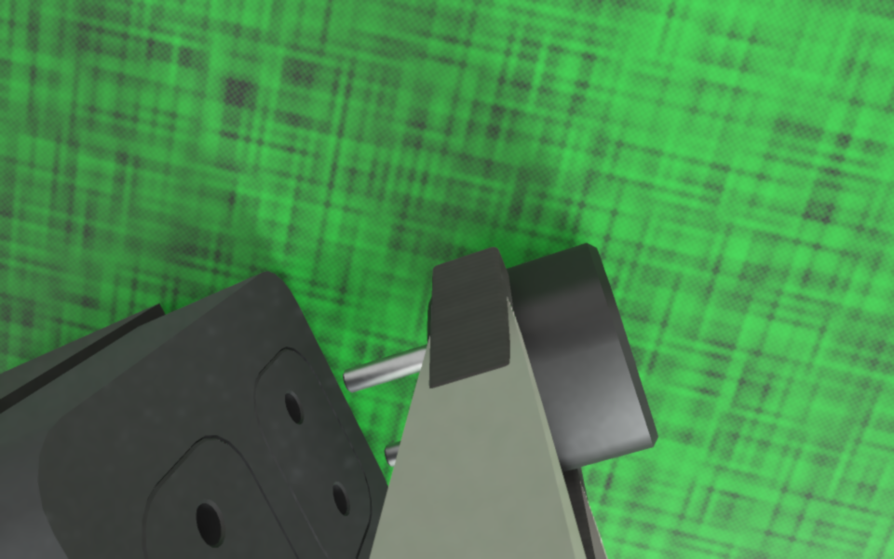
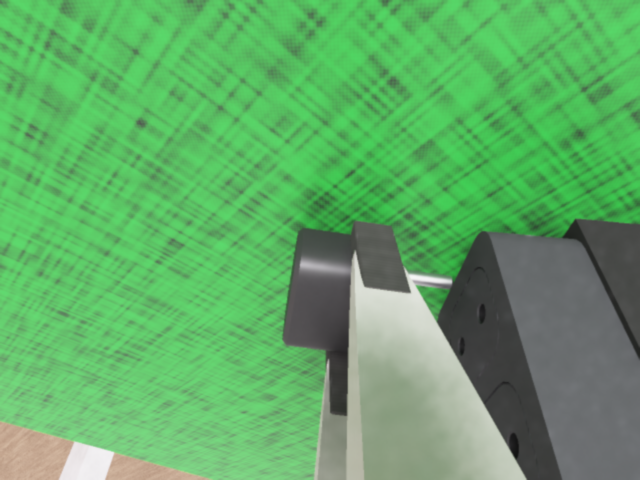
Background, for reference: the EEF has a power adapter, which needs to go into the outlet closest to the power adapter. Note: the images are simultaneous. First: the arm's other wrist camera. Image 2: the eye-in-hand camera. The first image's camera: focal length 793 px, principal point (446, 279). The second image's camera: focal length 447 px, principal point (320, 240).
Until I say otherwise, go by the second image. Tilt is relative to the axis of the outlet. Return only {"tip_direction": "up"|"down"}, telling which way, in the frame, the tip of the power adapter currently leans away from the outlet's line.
{"tip_direction": "down"}
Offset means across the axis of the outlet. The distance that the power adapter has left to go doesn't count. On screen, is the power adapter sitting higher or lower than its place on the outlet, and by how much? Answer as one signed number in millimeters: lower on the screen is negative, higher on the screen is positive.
+6.6 mm
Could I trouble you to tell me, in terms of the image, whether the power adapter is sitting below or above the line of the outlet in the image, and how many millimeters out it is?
Above, 6.6 mm
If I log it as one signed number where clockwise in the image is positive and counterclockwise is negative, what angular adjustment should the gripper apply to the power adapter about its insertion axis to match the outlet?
17°
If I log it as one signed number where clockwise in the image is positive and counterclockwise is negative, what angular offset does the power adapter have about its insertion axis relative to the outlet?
-17°
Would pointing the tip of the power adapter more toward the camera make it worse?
No
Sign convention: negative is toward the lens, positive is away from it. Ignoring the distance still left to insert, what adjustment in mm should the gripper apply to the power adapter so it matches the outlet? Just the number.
-4.4
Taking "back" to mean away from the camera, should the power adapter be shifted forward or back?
forward
